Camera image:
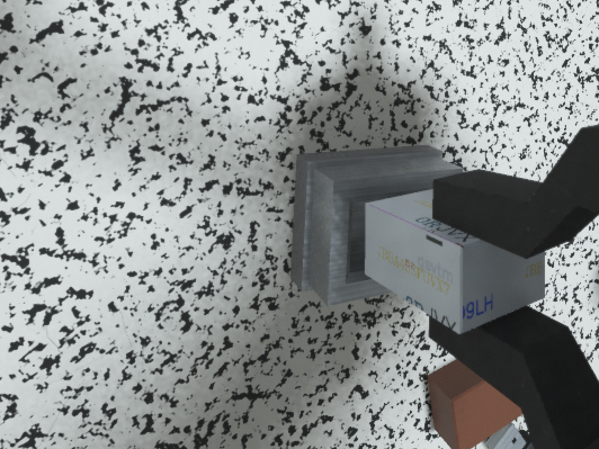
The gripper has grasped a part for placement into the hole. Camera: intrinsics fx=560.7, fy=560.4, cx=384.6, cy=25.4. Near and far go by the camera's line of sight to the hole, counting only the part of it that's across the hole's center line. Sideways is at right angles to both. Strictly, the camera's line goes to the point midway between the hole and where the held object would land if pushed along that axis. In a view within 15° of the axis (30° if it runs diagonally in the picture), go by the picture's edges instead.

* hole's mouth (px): (399, 232)
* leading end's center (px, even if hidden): (406, 227)
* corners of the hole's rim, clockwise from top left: (356, 204), (443, 193), (439, 259), (352, 275)
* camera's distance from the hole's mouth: 17.3 cm
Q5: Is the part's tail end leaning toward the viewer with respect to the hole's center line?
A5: no
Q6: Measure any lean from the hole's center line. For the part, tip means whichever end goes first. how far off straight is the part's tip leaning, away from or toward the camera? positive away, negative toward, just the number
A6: -5°
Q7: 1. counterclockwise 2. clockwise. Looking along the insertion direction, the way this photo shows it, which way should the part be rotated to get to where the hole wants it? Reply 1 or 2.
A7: 2
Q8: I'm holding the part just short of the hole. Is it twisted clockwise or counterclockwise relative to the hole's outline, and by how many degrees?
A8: Counterclockwise, 2 degrees.
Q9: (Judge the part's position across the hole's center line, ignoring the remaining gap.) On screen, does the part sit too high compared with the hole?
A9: Yes
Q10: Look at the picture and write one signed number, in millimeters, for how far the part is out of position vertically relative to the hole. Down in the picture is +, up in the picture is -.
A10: -2.2 mm
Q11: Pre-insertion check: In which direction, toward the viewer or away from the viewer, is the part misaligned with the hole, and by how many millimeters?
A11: Toward the viewer, 2.0 mm
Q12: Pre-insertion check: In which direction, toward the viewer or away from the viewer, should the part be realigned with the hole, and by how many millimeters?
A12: Away from the viewer, 2.0 mm
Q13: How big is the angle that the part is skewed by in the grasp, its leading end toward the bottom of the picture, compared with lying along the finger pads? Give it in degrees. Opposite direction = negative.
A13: 2
